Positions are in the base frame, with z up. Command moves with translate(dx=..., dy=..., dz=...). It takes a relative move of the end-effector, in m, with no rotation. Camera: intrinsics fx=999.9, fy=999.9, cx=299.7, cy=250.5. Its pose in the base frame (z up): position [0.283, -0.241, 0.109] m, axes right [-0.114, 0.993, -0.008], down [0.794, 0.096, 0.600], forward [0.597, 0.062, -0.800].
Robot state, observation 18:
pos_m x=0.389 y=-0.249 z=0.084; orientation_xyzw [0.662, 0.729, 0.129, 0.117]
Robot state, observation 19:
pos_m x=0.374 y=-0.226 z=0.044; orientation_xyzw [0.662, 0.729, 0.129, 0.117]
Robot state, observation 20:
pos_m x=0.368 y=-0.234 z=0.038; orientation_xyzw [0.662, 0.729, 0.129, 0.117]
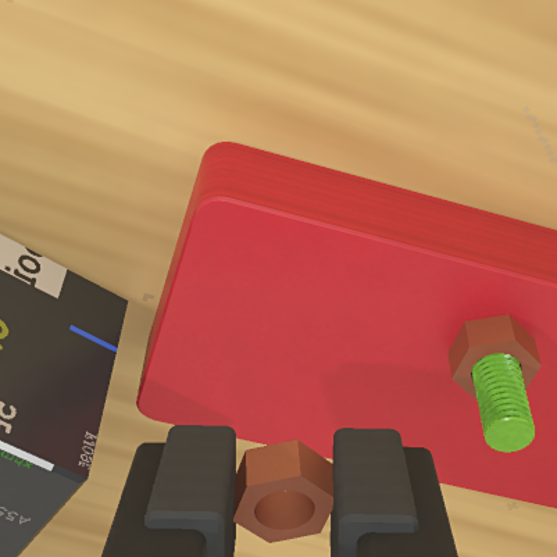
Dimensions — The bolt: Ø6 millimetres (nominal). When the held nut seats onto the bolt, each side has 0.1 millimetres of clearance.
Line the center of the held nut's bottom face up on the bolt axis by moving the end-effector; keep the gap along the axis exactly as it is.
translate(dx=0.000, dy=0.026, dz=0.000)

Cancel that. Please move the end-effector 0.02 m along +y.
translate(dx=0.000, dy=0.020, dz=0.000)

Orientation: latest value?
[0.662, 0.729, 0.129, 0.117]

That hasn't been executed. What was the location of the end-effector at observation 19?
x=0.374 y=-0.226 z=0.044
